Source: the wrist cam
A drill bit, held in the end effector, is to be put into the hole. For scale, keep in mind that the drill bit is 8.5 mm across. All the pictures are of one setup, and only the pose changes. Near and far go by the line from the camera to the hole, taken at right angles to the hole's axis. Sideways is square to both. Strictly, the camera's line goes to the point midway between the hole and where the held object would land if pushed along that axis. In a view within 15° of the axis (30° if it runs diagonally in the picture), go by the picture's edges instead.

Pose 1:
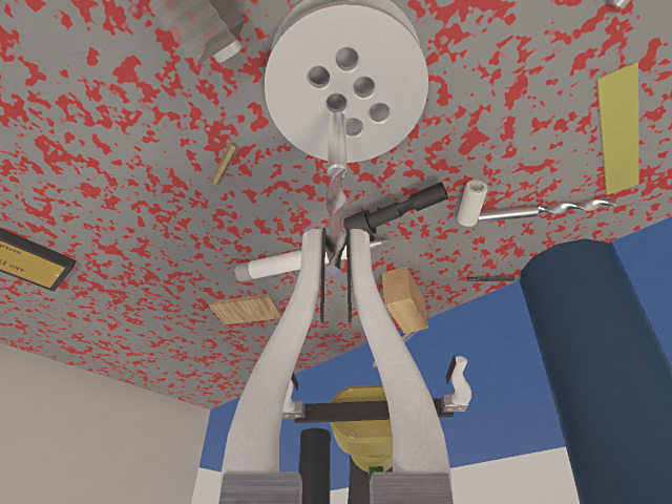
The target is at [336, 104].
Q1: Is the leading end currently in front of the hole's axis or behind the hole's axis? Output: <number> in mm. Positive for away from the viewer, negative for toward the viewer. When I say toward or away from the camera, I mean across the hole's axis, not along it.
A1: 0
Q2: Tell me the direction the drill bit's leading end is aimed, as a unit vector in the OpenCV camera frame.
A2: [0.01, -0.75, 0.66]

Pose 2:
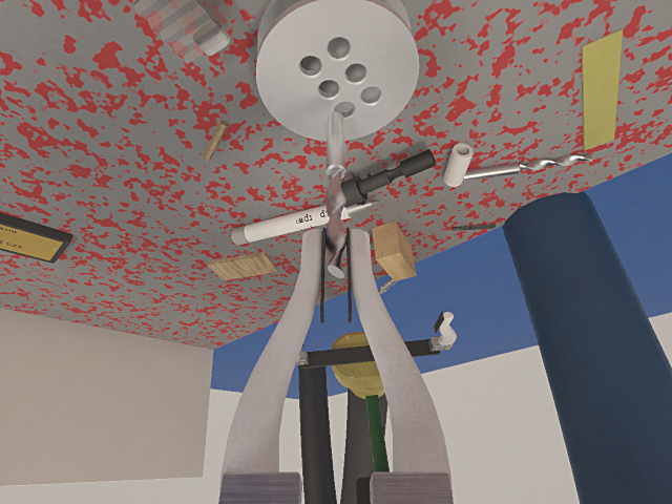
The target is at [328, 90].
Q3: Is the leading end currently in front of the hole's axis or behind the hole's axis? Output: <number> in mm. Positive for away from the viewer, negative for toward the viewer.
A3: 0
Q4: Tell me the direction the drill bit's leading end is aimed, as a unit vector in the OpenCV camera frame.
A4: [0.00, -0.75, 0.66]

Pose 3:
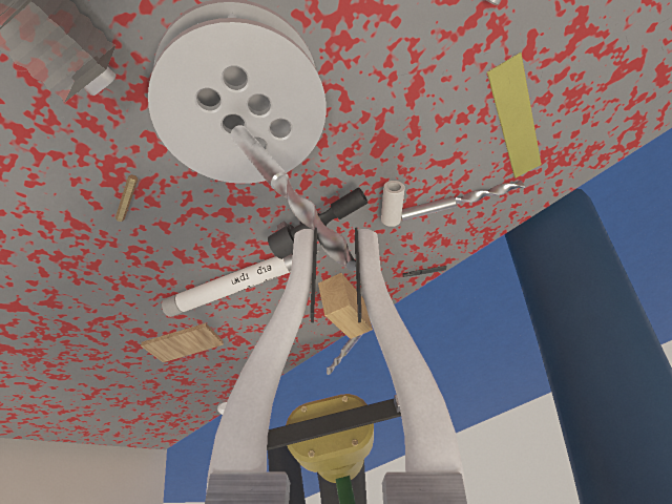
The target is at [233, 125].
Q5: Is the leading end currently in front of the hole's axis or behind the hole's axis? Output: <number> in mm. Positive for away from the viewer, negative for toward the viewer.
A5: -1
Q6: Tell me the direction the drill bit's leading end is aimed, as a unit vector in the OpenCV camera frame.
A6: [-0.54, -0.64, 0.55]

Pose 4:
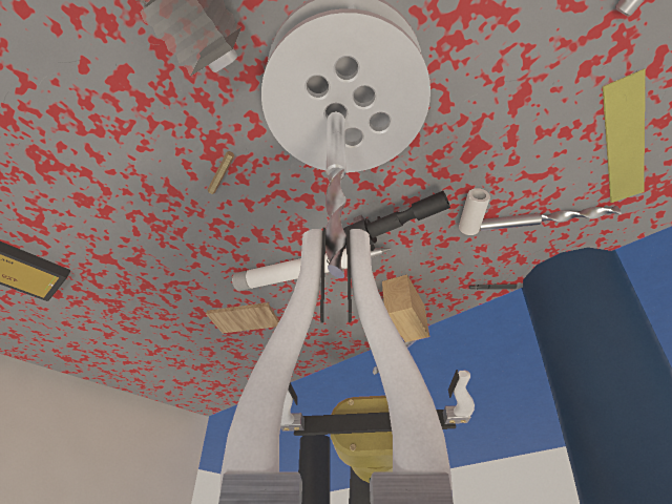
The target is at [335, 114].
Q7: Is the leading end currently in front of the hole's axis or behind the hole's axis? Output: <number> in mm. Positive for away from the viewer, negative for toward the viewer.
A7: 0
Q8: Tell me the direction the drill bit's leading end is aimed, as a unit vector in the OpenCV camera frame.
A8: [0.00, -0.75, 0.66]

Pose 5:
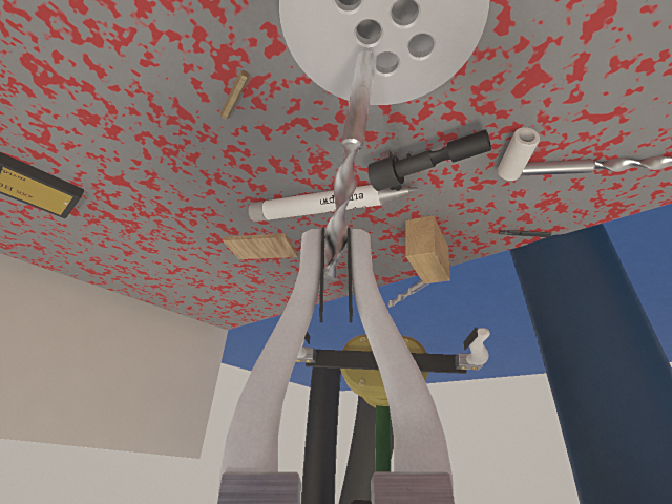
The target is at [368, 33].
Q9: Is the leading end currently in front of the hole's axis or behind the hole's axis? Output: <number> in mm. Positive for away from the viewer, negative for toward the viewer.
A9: 6
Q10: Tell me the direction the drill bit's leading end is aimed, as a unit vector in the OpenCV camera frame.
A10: [0.16, -0.95, 0.28]

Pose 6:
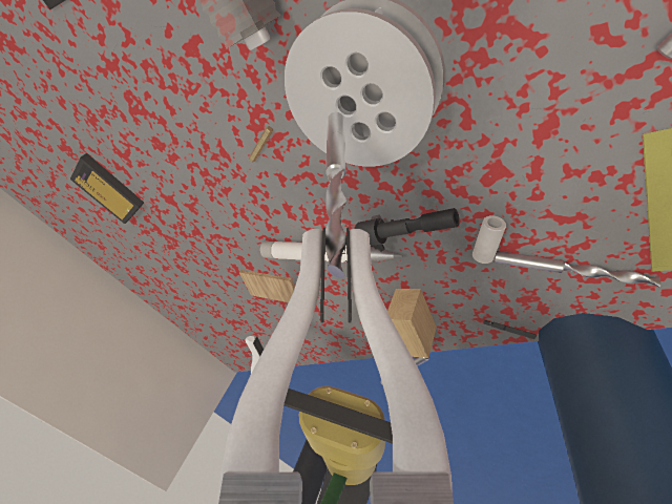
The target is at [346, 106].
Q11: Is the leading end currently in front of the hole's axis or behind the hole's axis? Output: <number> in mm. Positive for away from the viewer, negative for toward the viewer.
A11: -5
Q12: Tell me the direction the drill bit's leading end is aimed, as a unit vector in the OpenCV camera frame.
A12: [0.00, -0.75, 0.66]

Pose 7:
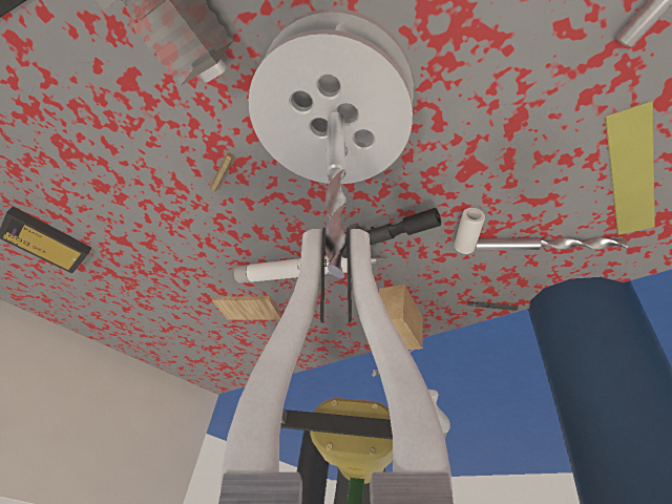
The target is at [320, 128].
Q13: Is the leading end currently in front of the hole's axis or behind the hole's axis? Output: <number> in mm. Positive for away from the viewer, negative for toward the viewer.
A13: -9
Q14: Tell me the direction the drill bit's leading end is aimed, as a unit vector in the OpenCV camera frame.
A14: [0.00, -0.75, 0.66]

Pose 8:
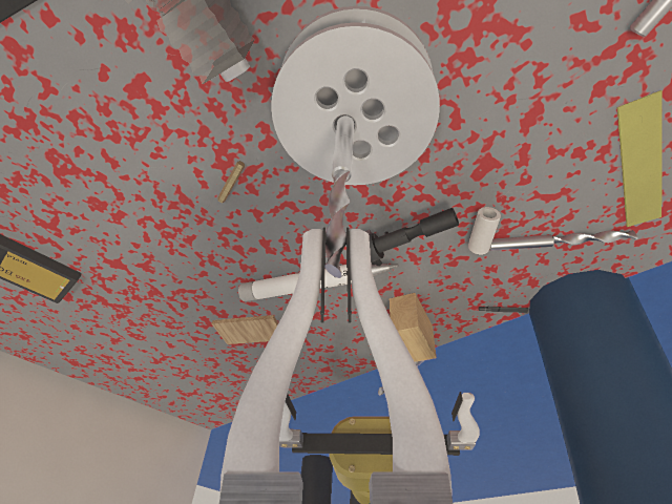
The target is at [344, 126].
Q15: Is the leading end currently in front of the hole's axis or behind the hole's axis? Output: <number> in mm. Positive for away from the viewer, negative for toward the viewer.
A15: -2
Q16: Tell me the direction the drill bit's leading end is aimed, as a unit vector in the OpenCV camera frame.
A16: [0.06, -0.73, 0.68]
